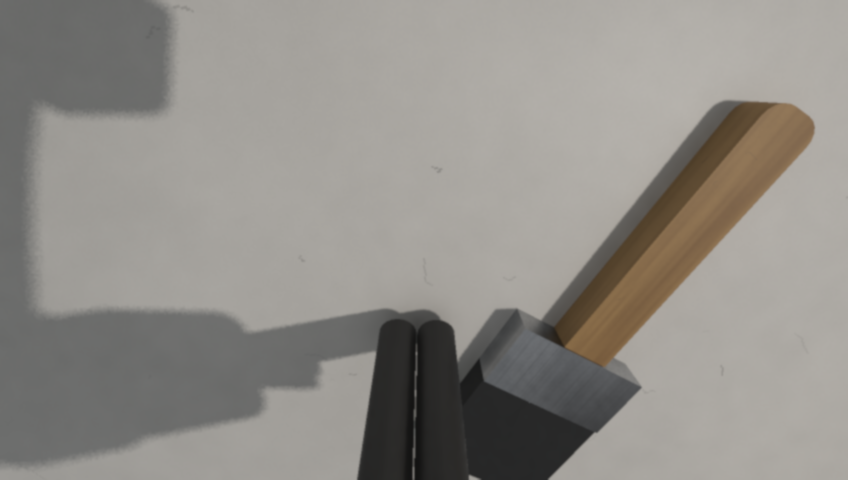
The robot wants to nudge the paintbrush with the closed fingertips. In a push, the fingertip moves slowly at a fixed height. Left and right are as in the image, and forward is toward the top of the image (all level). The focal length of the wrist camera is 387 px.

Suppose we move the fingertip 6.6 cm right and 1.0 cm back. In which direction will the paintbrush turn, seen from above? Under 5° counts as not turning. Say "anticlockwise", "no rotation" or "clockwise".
no rotation

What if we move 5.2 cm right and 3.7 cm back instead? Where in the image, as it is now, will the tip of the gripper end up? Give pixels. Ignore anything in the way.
(546, 407)
